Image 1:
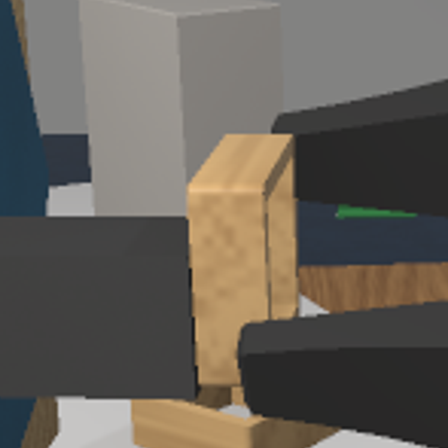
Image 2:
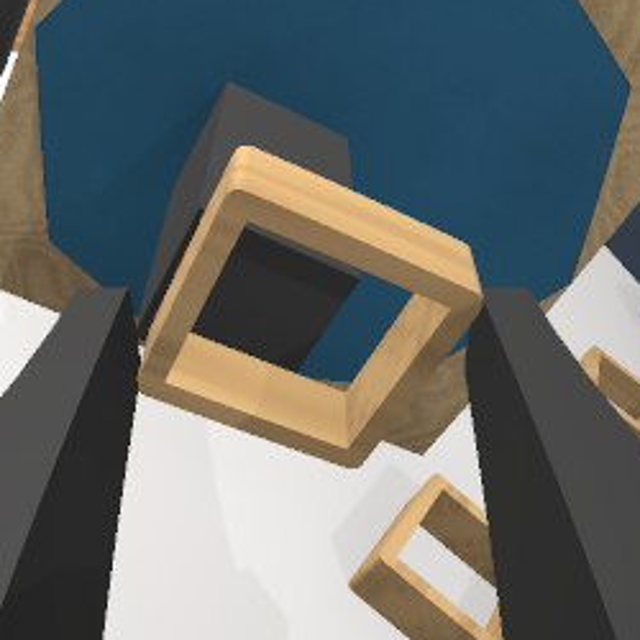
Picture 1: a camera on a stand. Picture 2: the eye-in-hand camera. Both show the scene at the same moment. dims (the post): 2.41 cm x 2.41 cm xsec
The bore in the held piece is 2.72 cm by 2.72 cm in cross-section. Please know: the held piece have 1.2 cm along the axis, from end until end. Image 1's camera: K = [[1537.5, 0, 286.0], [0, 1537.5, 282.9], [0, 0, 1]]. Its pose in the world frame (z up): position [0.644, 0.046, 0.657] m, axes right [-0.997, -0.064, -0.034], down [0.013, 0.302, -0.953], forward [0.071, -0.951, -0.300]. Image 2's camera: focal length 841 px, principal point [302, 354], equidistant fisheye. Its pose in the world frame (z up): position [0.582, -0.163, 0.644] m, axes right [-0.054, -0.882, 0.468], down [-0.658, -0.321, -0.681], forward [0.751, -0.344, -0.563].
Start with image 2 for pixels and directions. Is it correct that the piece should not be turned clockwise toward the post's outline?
No
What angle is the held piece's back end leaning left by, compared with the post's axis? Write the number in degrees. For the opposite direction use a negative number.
1
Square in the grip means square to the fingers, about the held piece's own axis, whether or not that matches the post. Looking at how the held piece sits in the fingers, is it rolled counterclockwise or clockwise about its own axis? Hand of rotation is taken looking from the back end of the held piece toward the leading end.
Clockwise
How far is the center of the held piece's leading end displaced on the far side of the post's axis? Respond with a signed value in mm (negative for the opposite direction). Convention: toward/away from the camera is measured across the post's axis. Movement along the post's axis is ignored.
-3.6
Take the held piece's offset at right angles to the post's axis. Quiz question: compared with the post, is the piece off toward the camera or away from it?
Toward it
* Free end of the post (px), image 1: [205, 305]
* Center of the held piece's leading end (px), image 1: [212, 256]
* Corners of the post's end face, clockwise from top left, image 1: [214, 216], [221, 349], [195, 400], [187, 256]
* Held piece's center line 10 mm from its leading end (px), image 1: [271, 256]
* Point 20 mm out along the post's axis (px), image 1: [325, 306]
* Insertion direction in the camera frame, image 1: [-0.99, -0.01, 0.13]
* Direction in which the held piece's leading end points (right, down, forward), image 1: [-0.99, -0.01, 0.15]
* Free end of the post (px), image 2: [243, 308]
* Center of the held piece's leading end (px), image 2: [303, 292]
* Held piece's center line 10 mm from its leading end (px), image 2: [302, 337]
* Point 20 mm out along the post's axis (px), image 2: [233, 406]
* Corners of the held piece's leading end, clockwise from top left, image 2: [240, 140], [475, 247], [354, 415], [146, 336]
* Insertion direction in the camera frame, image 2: [0.00, -0.64, 0.77]
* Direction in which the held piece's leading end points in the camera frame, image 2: [0.02, -0.63, 0.78]
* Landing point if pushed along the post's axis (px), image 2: [303, 290]
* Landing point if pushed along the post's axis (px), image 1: [210, 256]
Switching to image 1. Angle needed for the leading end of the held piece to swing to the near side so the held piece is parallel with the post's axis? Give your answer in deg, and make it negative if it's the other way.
1
